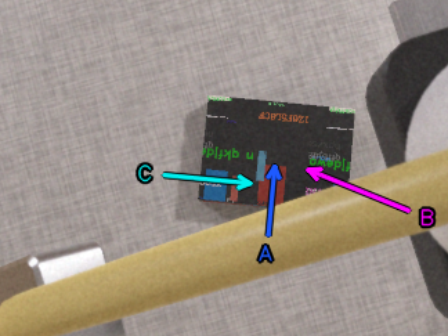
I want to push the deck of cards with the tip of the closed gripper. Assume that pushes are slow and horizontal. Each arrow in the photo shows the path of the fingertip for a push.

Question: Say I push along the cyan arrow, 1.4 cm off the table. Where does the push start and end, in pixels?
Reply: From (164, 175) to (250, 183)

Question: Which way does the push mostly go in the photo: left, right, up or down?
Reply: right

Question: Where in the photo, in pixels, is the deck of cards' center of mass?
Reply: (276, 155)

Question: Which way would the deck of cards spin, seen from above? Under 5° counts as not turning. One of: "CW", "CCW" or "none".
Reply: CCW
